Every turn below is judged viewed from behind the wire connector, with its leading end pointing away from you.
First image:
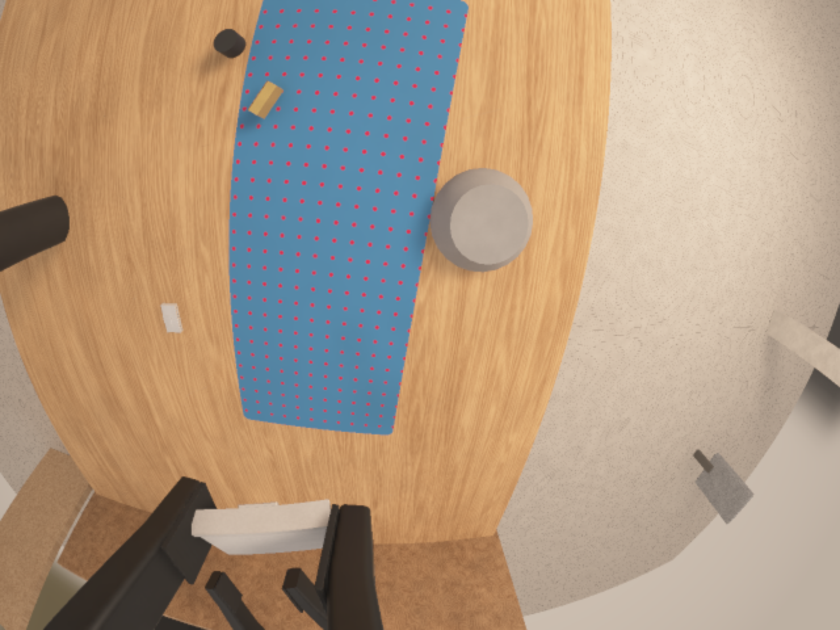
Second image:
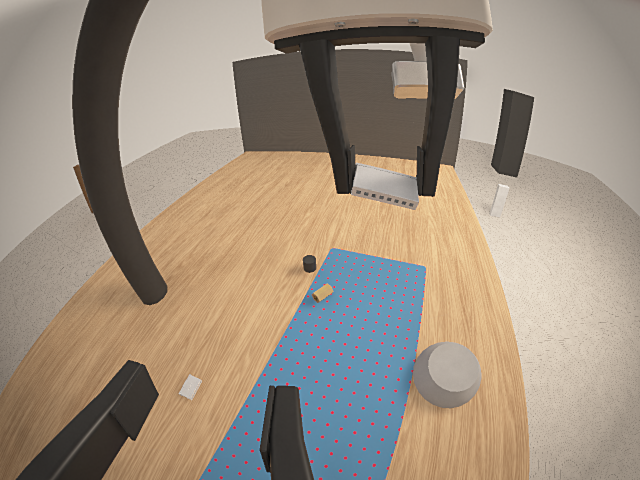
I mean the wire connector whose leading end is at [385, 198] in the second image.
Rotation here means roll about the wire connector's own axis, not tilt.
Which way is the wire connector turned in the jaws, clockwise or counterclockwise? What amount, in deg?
15 degrees counterclockwise
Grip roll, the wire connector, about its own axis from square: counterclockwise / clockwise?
counterclockwise
